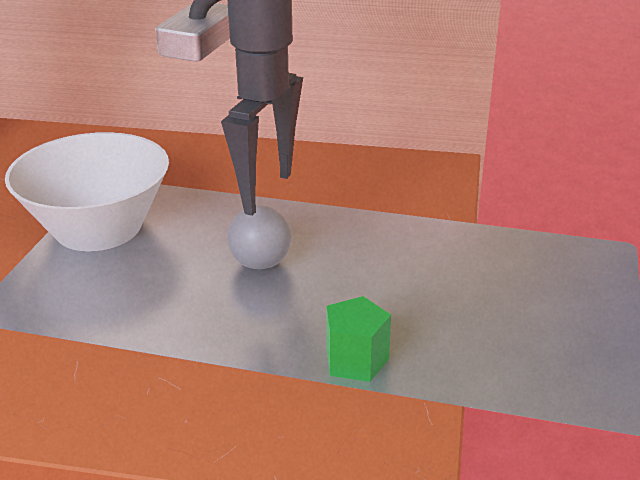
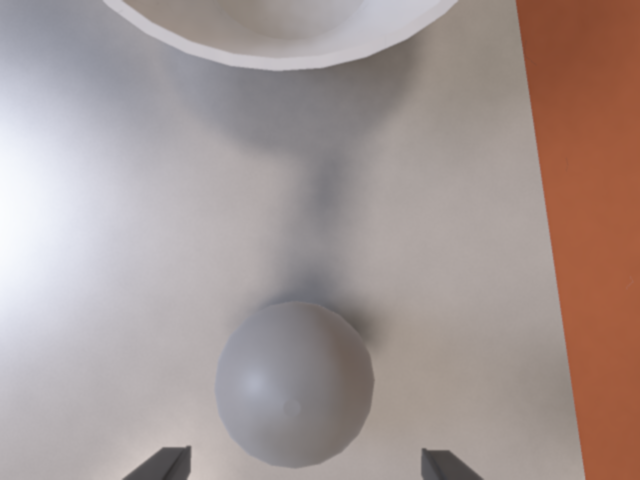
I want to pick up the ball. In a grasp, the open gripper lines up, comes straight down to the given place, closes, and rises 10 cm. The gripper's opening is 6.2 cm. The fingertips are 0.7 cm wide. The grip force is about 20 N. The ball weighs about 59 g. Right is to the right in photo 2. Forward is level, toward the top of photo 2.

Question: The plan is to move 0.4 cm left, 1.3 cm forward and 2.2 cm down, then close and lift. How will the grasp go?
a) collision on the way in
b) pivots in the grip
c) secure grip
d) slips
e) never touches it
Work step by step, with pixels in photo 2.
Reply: Open fingertips: (196, 386) and (391, 388)
Their height above the table: 5.0 cm
Way in: clear.
The fingers overlap it by 0.7 cm from their tips.
They meet a corner or a slope.
That's too steep for friction to hold.
Answer: d

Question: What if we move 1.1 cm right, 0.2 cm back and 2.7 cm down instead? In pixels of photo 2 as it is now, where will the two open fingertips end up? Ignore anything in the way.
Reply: (247, 426) and (436, 428)

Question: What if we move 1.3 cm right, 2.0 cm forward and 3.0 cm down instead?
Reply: (254, 358) and (438, 360)

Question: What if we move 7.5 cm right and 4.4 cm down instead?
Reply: (426, 402) and (592, 404)
